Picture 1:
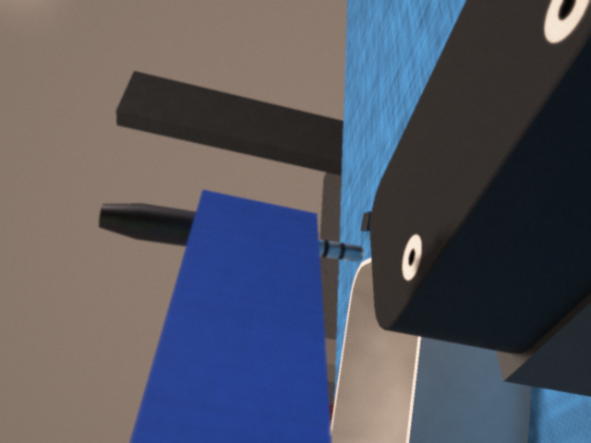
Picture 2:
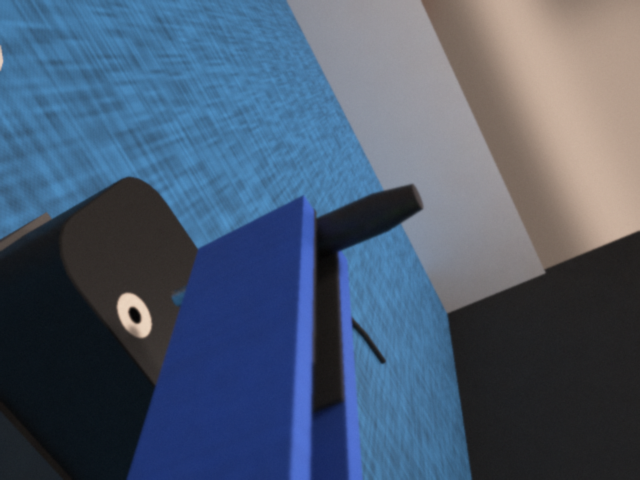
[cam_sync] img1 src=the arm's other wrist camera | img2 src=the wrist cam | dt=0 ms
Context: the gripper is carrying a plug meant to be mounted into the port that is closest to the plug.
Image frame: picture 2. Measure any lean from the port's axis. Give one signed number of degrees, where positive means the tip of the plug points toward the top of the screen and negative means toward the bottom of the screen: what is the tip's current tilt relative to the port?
2

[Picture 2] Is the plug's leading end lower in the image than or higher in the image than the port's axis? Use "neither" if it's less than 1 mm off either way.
neither

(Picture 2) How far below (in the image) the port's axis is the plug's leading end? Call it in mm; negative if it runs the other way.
1

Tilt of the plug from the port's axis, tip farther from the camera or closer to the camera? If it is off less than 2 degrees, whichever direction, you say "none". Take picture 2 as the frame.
farther

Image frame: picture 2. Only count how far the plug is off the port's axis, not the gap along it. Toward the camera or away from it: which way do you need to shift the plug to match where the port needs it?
Away

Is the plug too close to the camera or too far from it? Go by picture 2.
Too close
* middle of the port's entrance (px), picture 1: (411, 257)
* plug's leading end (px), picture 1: (361, 254)
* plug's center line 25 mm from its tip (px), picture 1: (244, 236)
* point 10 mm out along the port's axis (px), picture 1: (367, 248)
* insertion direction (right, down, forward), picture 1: [0.97, 0.20, 0.13]
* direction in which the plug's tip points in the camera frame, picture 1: [0.97, 0.15, 0.20]
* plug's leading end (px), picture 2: (175, 299)
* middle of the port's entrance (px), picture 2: (134, 315)
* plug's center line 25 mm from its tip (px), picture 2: (280, 254)
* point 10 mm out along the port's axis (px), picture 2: (172, 296)
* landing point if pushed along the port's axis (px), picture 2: (131, 321)
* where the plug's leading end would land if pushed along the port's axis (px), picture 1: (413, 264)

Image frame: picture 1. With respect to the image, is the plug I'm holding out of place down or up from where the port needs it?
down

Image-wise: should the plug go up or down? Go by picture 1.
Up
